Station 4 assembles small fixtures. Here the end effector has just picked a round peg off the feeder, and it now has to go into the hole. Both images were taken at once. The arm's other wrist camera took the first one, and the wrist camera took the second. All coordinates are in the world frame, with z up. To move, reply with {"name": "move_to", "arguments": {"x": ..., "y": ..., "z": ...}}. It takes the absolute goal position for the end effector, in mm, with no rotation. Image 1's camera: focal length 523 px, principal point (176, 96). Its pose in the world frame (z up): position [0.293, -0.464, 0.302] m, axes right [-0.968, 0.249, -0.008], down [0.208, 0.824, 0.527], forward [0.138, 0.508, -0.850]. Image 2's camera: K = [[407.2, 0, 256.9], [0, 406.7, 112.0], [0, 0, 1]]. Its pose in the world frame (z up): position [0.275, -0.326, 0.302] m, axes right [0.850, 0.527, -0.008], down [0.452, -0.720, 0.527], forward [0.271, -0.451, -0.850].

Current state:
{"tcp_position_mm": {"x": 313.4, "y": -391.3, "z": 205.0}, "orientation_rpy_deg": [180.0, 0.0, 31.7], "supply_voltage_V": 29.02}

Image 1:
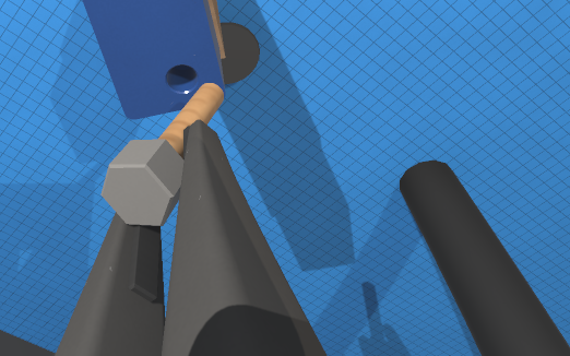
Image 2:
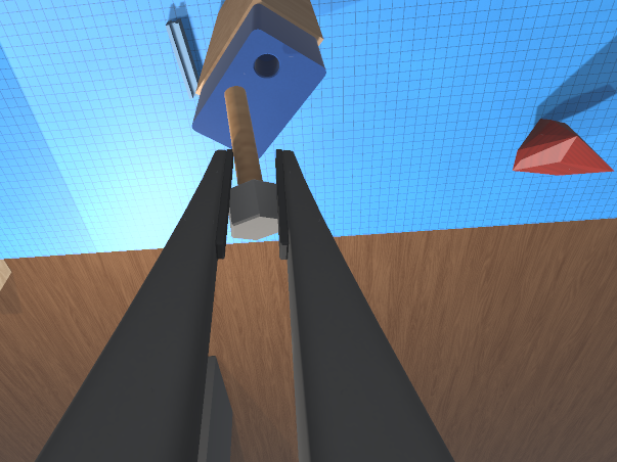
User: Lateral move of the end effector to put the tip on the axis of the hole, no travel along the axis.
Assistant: {"name": "move_to", "arguments": {"x": 323.0, "y": -385.6, "z": 205.0}}
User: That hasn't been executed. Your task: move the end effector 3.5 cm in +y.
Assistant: {"name": "move_to", "arguments": {"x": 313.4, "y": -356.3, "z": 205.0}}
